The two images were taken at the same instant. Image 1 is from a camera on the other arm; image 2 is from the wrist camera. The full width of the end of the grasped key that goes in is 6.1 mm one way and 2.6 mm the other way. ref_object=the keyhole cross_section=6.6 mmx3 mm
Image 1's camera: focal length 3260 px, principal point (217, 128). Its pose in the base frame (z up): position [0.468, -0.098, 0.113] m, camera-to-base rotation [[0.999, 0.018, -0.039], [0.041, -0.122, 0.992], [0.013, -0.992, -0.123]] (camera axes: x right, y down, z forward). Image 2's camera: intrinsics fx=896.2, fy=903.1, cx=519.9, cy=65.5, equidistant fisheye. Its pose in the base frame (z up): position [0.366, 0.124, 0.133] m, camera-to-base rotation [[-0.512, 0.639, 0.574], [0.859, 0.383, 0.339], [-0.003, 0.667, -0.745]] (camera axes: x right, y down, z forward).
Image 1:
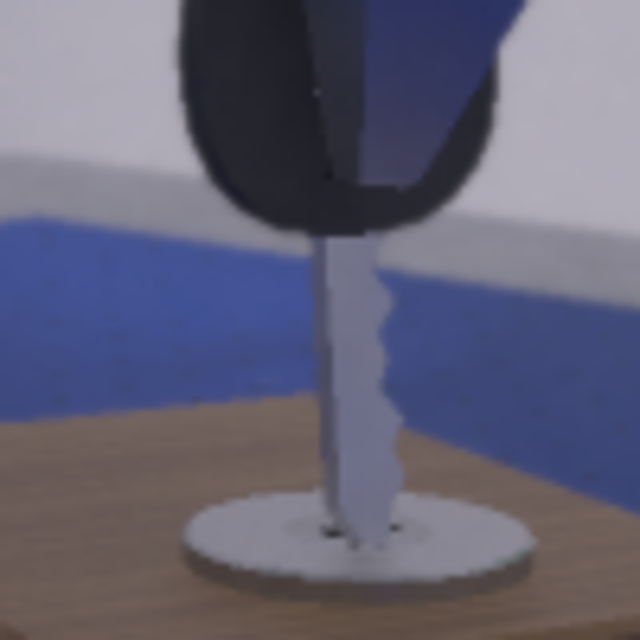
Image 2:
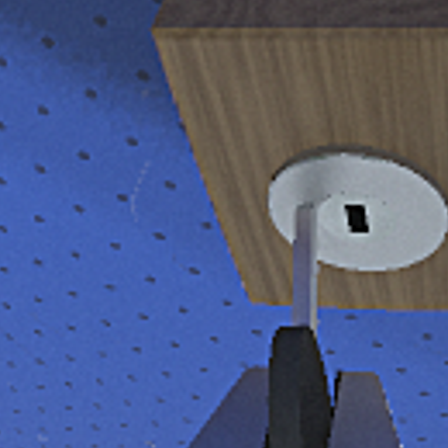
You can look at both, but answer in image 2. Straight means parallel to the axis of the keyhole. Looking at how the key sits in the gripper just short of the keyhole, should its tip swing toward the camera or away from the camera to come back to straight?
Its tip should swing 2° toward the camera.
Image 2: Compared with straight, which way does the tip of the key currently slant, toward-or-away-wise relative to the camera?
Away from the camera
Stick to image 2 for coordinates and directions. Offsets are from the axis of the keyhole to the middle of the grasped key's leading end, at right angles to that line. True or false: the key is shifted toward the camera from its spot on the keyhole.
True
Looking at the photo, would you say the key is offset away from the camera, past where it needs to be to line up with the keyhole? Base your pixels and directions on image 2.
No
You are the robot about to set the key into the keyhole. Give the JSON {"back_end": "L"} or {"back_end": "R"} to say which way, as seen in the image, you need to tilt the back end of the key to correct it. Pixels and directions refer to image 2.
{"back_end": "L"}
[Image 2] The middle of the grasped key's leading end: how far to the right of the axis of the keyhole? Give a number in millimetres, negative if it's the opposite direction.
-7.7
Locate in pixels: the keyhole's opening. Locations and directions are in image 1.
(357, 530)
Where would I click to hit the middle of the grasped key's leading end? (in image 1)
(369, 545)
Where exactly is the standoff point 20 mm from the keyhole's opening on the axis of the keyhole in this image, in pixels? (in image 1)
(362, 282)
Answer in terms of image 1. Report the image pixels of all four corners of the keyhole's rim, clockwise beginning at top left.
(312, 530), (383, 522), (403, 530), (331, 539)
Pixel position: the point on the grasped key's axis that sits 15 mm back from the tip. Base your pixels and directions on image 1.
(357, 351)
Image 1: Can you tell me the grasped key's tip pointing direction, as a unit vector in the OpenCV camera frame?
[0.06, 1.00, 0.00]
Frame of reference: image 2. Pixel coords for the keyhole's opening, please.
(357, 218)
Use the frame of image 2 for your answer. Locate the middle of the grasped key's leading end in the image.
(307, 207)
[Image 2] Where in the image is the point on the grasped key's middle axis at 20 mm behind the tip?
(305, 320)
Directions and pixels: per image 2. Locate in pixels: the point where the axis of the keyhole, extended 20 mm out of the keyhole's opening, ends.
(340, 331)
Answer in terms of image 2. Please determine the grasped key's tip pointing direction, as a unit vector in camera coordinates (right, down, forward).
[-0.14, -0.66, 0.74]
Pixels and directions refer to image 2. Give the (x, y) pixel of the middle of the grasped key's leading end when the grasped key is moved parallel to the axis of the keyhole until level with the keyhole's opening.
(308, 203)
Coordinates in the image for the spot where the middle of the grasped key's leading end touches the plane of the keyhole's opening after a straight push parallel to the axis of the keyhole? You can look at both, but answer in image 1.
(369, 555)
